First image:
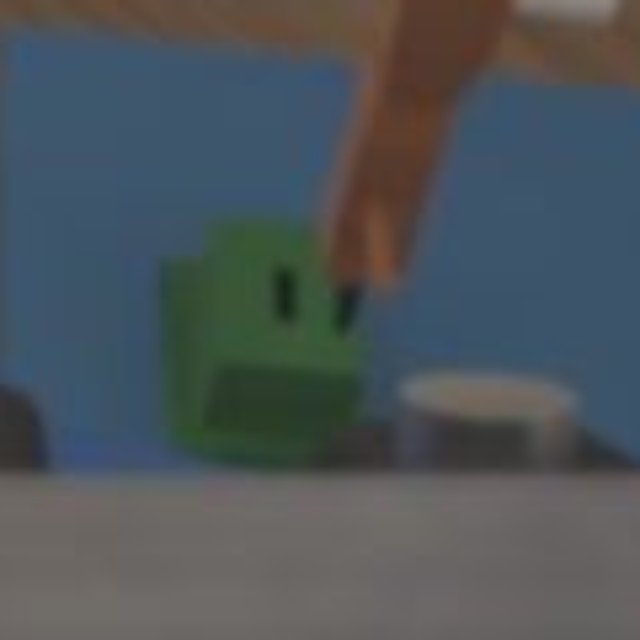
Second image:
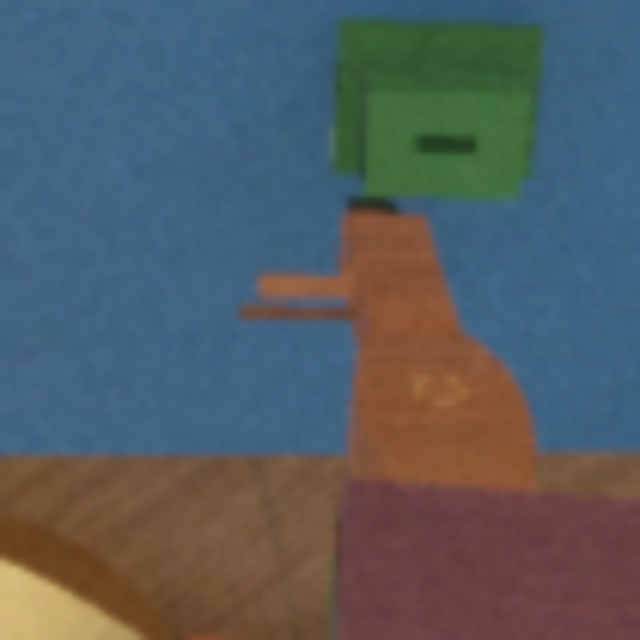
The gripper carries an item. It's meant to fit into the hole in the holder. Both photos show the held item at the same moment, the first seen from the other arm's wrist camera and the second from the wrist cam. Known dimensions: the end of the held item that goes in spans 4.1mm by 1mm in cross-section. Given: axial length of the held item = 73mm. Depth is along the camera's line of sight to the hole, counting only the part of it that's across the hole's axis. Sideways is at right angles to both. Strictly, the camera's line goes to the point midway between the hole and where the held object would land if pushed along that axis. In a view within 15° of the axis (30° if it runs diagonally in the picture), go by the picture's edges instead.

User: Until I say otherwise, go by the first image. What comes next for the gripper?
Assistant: Tilt the item's back end 4° nearer to the camera, pivoting on its leading end. Roll it 3° anticlockwise, as seen from its back end. Move the item 3.7 mm to the left and 5.7 mm further from the camera. Then slide it straight in.

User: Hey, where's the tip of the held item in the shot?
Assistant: (338, 318)

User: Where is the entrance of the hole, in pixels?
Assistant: (287, 293)

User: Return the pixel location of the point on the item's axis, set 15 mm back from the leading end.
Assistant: (389, 153)

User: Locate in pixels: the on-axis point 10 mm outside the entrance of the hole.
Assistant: (318, 195)

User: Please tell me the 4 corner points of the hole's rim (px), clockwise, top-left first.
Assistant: (274, 265), (297, 267), (300, 321), (277, 319)

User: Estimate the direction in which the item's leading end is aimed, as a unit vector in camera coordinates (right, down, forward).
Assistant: [-0.07, 0.72, 0.69]

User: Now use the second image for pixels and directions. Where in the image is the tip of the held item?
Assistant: (369, 201)

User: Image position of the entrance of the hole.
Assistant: (446, 146)

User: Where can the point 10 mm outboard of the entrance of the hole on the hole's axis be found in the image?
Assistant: (458, 208)

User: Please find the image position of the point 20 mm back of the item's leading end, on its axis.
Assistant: (409, 339)

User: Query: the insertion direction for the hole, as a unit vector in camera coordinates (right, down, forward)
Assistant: [-0.19, -0.53, 0.82]

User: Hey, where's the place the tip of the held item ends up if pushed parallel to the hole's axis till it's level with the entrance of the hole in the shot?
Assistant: (364, 166)

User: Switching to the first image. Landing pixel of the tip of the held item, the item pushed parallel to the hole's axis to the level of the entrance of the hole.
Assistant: (321, 372)

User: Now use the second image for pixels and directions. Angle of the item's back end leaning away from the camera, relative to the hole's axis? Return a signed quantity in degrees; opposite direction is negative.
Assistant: 1

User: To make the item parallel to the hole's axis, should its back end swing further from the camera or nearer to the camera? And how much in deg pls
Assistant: 1° nearer
